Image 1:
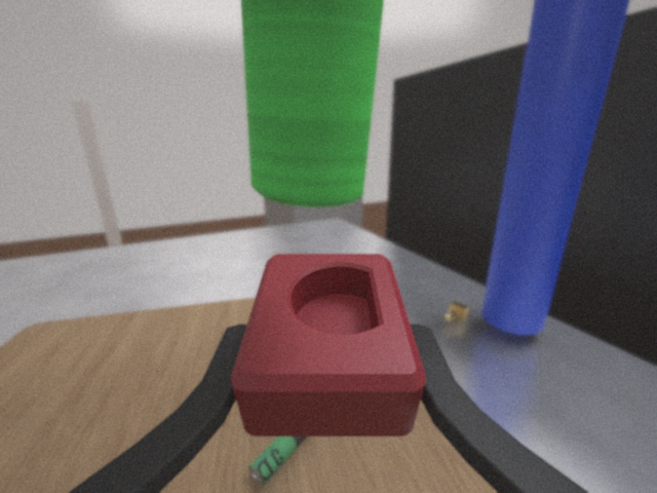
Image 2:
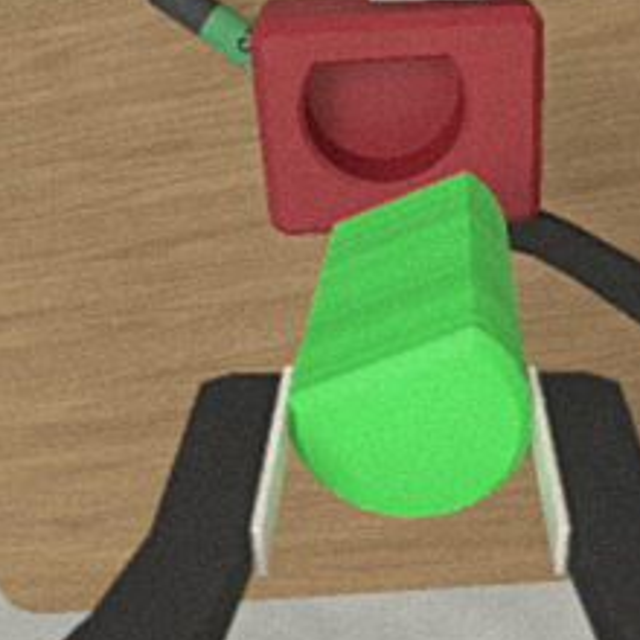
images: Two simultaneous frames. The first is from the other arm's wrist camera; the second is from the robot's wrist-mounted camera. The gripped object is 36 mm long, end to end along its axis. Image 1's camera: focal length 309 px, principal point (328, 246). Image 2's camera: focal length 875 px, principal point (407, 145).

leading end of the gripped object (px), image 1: (311, 190)
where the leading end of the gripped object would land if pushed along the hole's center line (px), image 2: (408, 150)
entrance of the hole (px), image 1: (341, 292)
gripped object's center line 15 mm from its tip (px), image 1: (313, 97)
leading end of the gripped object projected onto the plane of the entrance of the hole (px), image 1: (314, 301)
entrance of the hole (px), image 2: (385, 112)
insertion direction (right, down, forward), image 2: [-0.05, -0.39, 0.92]
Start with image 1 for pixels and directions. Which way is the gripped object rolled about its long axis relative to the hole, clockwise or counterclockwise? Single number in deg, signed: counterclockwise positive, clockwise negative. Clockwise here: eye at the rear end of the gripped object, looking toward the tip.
22
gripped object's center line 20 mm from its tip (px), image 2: (414, 324)
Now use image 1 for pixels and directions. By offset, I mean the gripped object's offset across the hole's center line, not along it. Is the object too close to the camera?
Yes.
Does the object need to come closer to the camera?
No.
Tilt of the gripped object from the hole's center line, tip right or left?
left
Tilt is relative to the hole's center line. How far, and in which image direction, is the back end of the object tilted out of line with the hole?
3° to the right
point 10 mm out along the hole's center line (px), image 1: (342, 256)
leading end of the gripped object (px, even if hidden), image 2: (420, 235)
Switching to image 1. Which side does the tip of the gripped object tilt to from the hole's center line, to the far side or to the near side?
near side
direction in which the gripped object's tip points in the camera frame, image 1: [-0.05, 0.90, 0.44]
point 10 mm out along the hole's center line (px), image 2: (387, 138)
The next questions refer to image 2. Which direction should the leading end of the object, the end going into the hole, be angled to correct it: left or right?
left
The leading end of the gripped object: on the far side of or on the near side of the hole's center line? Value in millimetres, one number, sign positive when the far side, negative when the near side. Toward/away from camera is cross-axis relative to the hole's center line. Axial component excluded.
6
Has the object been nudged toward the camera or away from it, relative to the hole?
Away from it
